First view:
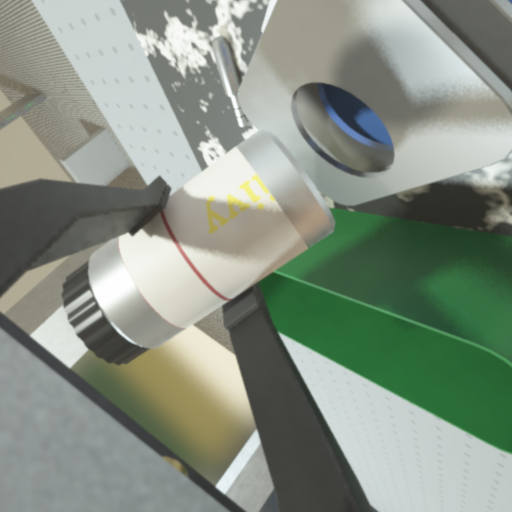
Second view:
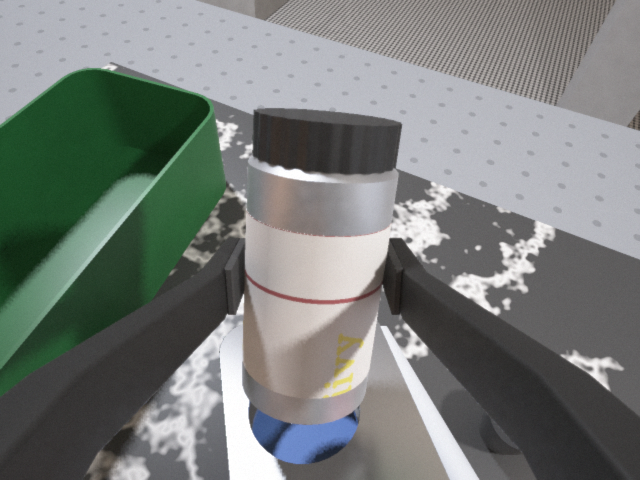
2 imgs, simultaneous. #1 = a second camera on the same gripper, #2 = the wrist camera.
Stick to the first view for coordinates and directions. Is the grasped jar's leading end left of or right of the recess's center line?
Right
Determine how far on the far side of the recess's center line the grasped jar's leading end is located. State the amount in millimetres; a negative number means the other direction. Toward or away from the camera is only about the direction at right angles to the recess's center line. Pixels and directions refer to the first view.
-4.9
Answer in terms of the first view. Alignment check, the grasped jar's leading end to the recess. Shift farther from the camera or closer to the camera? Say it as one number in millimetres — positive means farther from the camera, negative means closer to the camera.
+4.9
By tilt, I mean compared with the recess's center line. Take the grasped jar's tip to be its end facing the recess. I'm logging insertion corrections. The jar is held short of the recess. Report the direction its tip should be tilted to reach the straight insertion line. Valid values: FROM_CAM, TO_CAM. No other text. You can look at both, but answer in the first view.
FROM_CAM
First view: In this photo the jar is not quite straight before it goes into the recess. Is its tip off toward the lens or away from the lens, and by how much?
Toward the lens, 16.8°
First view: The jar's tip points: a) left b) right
b
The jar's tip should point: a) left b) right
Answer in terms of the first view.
a
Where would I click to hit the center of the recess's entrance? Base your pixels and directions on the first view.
(338, 133)
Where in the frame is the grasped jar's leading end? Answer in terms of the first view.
(300, 177)
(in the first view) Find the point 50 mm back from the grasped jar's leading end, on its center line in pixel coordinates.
(186, 256)
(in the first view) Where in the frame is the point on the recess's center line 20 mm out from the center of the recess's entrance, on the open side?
(302, 170)
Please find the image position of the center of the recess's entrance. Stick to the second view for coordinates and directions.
(304, 405)
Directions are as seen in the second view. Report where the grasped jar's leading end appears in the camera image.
(304, 382)
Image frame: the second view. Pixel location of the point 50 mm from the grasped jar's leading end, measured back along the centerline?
(315, 252)
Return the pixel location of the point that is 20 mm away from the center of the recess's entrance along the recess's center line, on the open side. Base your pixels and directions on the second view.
(303, 377)
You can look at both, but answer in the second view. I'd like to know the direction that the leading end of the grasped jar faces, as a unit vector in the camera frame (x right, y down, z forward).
[-0.09, 0.93, 0.35]
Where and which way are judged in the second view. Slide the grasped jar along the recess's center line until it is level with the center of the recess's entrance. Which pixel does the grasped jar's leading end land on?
(305, 417)
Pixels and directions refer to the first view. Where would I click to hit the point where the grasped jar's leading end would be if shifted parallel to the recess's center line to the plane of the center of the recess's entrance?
(345, 129)
